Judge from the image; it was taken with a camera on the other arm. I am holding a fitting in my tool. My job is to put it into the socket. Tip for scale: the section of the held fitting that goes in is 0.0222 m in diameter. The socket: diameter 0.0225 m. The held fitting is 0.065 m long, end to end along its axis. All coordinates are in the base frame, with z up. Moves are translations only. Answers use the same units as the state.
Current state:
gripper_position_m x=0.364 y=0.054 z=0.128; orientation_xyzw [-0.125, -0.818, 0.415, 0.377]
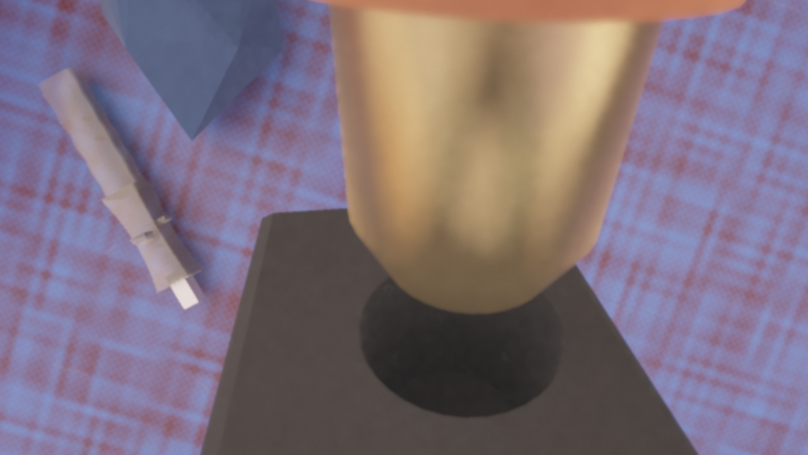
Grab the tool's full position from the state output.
x=0.364 y=0.054 z=0.128
